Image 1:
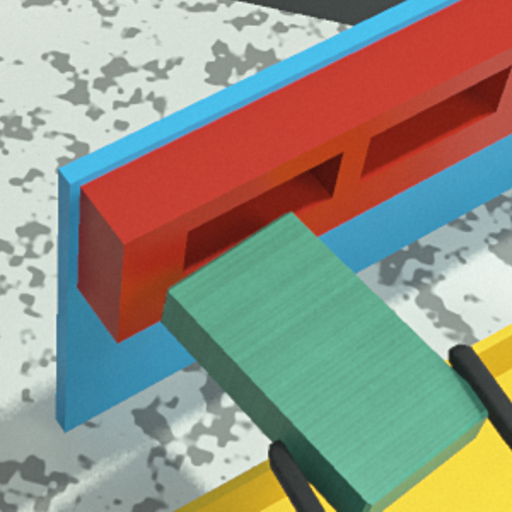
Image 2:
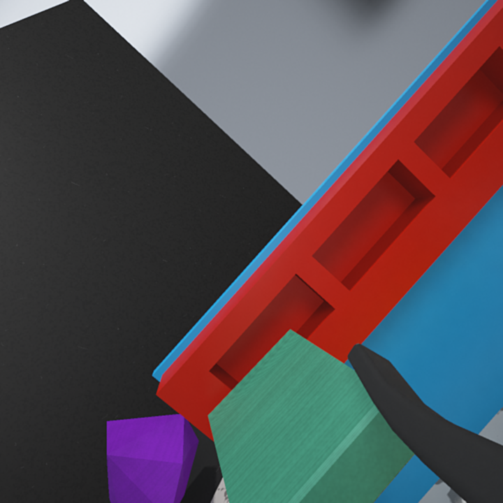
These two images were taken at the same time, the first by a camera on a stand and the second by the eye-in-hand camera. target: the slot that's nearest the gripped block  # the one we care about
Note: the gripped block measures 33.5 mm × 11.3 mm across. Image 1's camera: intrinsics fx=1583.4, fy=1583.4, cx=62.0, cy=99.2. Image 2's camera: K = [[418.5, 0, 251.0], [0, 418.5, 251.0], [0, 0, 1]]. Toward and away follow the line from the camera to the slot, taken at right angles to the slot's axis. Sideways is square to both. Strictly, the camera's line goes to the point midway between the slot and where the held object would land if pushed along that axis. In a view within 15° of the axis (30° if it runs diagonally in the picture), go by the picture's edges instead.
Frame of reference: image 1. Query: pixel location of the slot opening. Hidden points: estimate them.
[263, 214]

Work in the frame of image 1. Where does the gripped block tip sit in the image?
[224, 263]

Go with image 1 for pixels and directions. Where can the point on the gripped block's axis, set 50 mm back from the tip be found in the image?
[401, 445]

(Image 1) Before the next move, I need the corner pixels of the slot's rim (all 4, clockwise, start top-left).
[187, 231], [343, 151], [332, 197], [182, 276]

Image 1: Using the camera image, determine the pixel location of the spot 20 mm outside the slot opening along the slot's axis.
[322, 285]

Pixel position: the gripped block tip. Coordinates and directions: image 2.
[262, 383]

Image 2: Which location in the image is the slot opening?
[272, 339]

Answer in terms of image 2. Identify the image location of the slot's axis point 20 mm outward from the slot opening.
[284, 362]

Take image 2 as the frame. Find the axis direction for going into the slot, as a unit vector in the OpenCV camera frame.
[-0.10, -0.07, 0.99]

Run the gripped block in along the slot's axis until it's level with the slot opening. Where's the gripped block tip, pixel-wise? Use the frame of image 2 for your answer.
[261, 379]

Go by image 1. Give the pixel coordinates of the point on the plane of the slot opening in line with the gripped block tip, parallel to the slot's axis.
[215, 253]

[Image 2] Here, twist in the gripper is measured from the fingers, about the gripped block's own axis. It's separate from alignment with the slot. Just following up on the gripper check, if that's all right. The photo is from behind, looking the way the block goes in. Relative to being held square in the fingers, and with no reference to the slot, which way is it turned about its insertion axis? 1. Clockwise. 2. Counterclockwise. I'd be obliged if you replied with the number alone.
1

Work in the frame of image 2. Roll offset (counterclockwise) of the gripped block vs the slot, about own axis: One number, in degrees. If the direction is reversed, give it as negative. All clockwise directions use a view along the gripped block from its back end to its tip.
-4

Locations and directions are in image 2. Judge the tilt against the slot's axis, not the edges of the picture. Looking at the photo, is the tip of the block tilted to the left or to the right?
To the left.

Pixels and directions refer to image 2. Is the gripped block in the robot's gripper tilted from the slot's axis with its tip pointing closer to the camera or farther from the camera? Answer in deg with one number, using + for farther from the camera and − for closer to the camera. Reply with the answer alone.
2

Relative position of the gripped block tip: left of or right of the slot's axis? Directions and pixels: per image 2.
left

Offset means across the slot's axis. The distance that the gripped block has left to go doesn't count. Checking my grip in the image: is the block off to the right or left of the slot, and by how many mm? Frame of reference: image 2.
Left, 8 mm

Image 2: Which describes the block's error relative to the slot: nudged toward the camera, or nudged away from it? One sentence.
It's nudged away from the camera.

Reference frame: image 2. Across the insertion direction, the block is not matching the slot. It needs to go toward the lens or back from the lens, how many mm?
Toward the lens, 10 mm.
